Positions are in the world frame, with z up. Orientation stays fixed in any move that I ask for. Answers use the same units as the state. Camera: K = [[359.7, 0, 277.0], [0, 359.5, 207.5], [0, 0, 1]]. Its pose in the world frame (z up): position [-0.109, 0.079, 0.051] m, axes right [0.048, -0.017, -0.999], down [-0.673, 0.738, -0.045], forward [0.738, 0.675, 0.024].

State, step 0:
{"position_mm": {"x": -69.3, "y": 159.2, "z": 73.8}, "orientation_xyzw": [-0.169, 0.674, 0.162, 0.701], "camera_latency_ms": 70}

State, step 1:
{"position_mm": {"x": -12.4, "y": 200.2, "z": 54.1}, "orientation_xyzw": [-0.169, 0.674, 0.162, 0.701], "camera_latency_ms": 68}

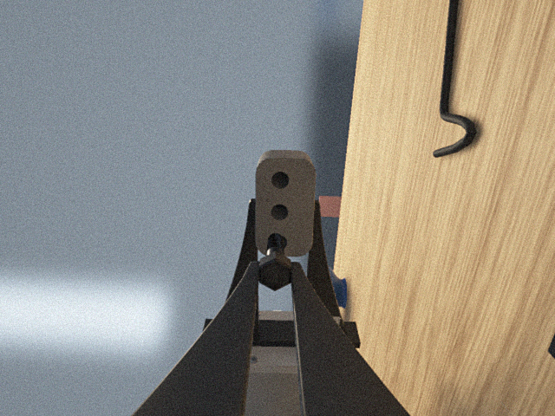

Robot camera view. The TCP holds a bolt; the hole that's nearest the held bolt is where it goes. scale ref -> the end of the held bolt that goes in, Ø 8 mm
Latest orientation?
[-0.169, 0.674, 0.162, 0.701]
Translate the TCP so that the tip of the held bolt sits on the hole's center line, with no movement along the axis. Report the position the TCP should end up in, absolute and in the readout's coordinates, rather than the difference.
{"x": -14.1, "y": 204.0, "z": 52.3}
